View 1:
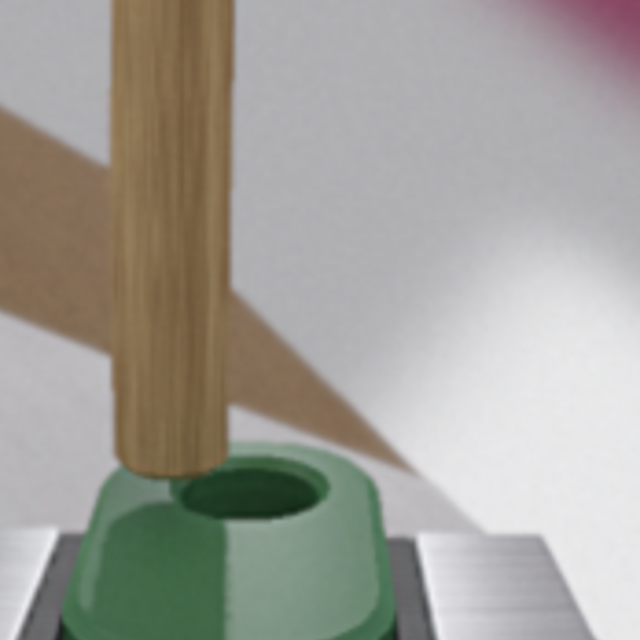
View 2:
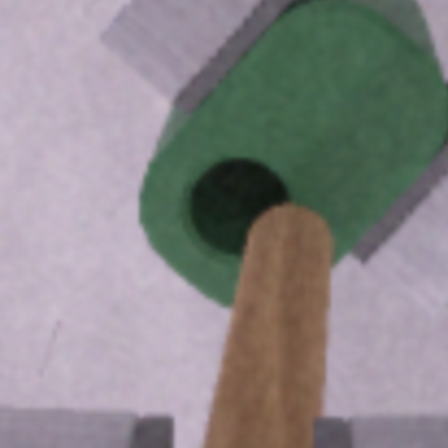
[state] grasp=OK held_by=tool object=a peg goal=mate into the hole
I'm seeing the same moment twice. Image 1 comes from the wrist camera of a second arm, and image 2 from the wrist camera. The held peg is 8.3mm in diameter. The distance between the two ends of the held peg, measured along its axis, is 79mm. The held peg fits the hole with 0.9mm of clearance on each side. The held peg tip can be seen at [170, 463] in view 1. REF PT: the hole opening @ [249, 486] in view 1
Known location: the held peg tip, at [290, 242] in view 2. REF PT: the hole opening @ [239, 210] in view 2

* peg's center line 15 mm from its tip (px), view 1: [170, 261]
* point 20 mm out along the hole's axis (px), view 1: [248, 219]
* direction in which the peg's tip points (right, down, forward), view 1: [-0.02, 0.98, 0.19]
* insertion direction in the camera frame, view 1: [0.00, 0.98, 0.20]
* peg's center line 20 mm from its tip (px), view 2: [280, 315]
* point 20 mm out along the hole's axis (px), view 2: [226, 278]
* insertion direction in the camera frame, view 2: [0.02, -0.15, 0.99]
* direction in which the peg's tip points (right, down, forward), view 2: [0.04, -0.15, 0.99]
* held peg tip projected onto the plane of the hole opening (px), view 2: [291, 235]
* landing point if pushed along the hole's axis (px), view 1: [171, 493]

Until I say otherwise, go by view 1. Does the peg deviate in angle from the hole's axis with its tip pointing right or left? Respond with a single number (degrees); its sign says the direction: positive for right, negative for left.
-1

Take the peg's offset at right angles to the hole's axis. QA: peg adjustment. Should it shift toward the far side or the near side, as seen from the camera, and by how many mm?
Far side, 1.1 mm

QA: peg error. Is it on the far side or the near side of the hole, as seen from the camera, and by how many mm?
Near side, 1.1 mm
